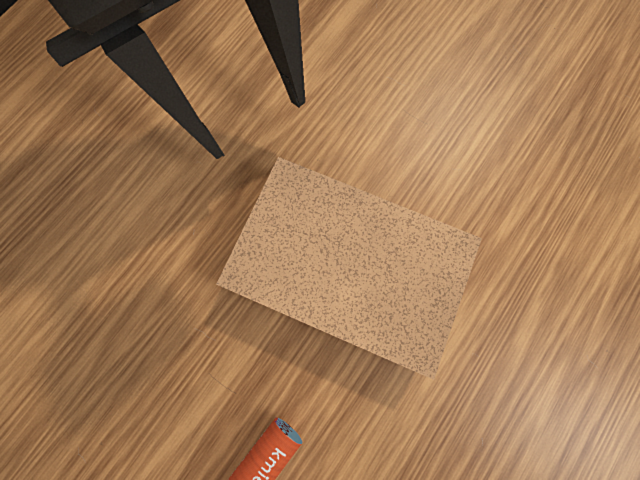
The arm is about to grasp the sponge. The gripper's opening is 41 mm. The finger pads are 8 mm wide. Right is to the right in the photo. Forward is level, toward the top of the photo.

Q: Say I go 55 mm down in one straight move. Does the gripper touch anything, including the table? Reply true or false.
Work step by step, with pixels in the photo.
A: Path of the gripper's tip: (259, 128) to (273, 174)
Height above the table: 30 mm to -25 mm
After 28 mm, a finger hits the table at (295, 131).
Answer: true
